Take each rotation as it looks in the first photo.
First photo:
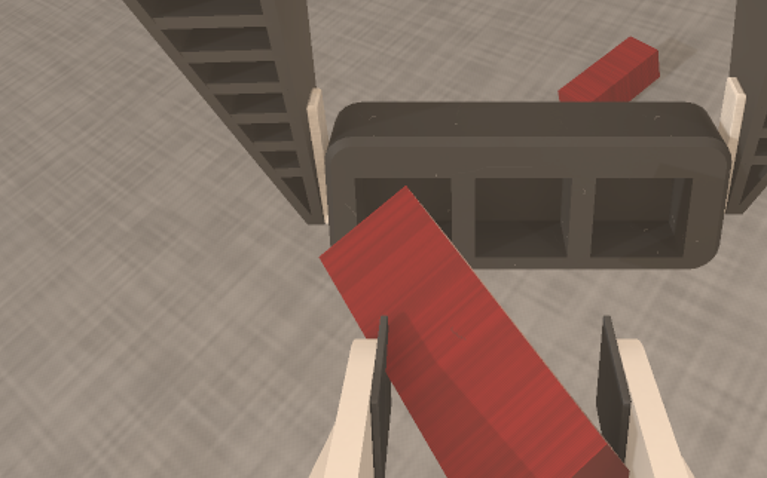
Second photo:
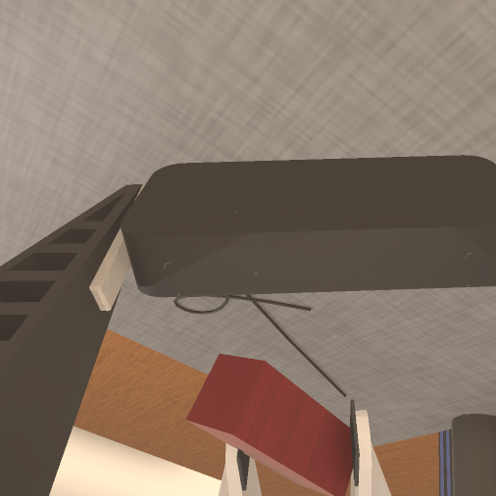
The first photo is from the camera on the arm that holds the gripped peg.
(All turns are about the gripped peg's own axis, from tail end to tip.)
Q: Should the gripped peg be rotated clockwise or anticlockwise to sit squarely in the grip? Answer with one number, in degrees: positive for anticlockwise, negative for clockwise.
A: -26

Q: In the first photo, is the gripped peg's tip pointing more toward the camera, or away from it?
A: Away
